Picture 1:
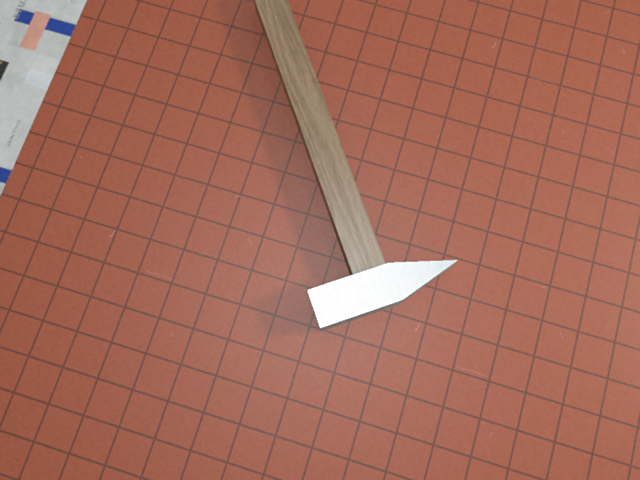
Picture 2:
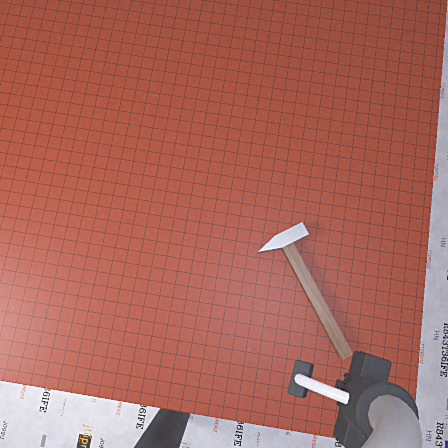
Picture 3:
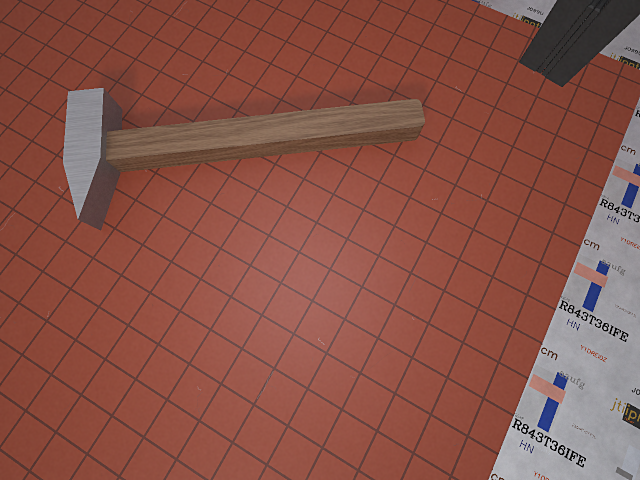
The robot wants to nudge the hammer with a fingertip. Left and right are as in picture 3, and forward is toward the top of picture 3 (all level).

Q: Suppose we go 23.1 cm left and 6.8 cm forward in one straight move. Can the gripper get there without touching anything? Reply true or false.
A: true
